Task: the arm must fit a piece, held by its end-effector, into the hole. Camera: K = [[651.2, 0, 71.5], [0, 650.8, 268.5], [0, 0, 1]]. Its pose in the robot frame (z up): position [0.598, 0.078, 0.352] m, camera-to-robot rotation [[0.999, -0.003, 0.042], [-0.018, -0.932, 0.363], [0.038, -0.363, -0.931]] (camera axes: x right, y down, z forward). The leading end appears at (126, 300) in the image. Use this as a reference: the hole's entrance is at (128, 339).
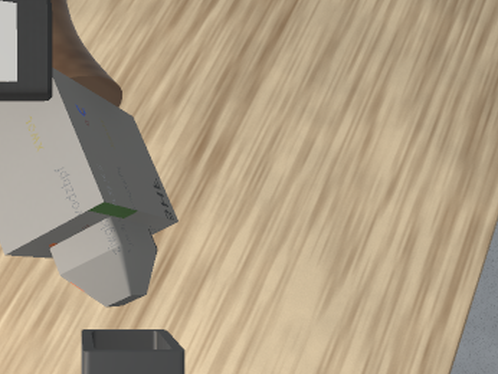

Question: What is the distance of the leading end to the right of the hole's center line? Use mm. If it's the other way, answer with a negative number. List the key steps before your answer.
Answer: Leading end at (126, 300), hole at (128, 339)
Gap along the axis ≈ 6.8 mm
Pushed straight in, it lands at (126, 341)
Its miss has a component of 2.1 px to the left
Scale that way ≈ 6.03 px/mm
Offset = 2.1 / 6.03 = 0.3 mm
=> -0.3
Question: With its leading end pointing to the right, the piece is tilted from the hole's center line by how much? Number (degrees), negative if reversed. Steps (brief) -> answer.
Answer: Leading end at (126, 300)
30 mm back along its center line: (62, 141)
If it were straight, that would be at (127, 115)
The difference has a component of 67.7 px to the left
At about 5.97 px/mm, that's 67.7 / 5.97 = 11.3 mm
Its back end leans asin(11.3 / 30) = 22° that way, so its leading end points to the right
=> +22
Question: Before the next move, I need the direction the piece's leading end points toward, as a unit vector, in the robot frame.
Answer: [0.35, -0.93, -0.13]
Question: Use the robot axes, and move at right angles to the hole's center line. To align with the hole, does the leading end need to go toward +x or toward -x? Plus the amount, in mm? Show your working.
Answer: Move to the right ≈ 0.4 mm, along [0.99, -0.05, 0.12]
Move further from the camera ≈ 1.8 mm, along [0.13, 0.42, -0.90]
x: 0.4 × 0.99 + 1.8 × 0.13 = 0.6 mm
=> +x, 0.6 mm
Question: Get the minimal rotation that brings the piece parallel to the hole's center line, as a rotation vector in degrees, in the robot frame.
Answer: [16, 9, -19]
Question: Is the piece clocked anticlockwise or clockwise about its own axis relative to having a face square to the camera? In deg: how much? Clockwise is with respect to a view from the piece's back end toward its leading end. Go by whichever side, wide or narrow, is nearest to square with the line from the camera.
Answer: Clockwise, 21 degrees
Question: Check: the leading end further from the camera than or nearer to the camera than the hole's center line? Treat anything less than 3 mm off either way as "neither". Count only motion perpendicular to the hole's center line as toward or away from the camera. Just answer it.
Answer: neither
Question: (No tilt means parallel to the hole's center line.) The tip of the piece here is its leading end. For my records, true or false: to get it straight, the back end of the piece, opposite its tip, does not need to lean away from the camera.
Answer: True
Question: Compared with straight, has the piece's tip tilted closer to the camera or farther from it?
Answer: Closer to the camera.
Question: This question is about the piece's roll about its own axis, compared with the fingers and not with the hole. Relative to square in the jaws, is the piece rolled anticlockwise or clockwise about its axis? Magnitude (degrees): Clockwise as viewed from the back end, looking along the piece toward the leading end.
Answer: Clockwise, 23 degrees
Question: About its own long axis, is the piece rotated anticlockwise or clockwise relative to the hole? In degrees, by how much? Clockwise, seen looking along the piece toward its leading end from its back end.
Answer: Clockwise, 26 degrees
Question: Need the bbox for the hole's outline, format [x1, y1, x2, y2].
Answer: [91, 331, 172, 349]
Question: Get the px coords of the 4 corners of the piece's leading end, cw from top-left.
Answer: (105, 307), (131, 295), (147, 294), (122, 305)
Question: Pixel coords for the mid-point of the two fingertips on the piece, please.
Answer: (55, 80)
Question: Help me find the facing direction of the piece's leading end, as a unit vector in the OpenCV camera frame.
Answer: [0.36, 0.91, -0.20]
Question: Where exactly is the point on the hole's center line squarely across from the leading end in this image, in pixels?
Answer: (128, 299)
